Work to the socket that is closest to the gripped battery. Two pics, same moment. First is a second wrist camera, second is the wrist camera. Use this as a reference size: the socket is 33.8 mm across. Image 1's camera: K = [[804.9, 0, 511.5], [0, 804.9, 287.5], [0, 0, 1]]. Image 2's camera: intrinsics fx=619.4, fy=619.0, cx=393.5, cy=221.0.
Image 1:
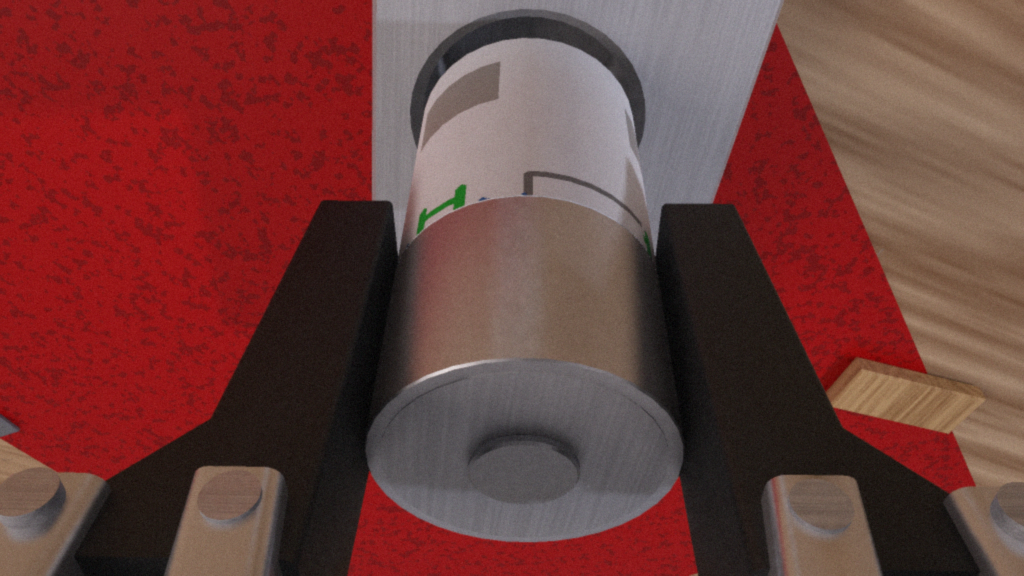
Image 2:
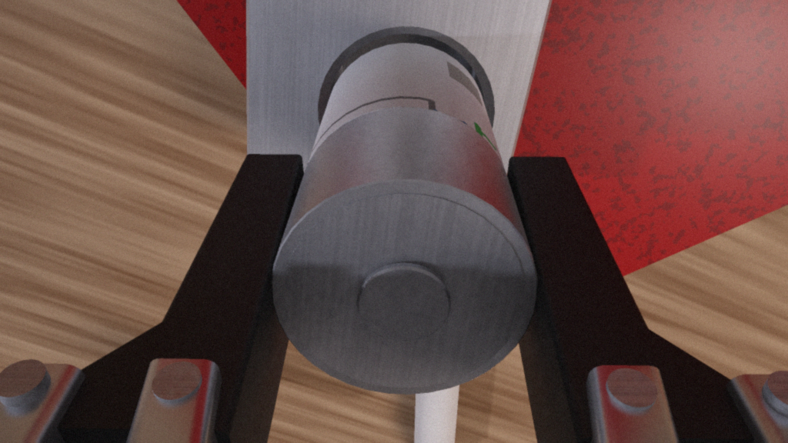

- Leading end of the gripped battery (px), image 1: (527, 134)
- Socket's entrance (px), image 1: (527, 123)
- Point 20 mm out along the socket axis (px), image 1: (526, 196)
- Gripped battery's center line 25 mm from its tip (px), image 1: (526, 237)
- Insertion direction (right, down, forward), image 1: [0.02, -0.67, 0.74]
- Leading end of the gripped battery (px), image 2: (405, 122)
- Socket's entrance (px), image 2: (406, 115)
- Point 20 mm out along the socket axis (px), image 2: (405, 157)
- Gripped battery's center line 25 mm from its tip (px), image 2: (405, 173)
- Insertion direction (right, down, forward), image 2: [0.02, -0.53, 0.85]
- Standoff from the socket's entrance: 3.4 mm
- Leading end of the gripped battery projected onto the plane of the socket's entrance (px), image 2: (405, 115)
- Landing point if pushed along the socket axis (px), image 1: (527, 123)
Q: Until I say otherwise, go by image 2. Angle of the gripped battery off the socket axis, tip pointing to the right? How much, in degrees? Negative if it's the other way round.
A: 0
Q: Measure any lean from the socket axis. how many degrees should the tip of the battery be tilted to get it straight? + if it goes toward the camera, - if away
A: +2°
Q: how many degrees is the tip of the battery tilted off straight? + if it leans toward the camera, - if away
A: -2°
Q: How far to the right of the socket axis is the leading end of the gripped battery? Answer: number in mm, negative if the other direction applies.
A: -0.1
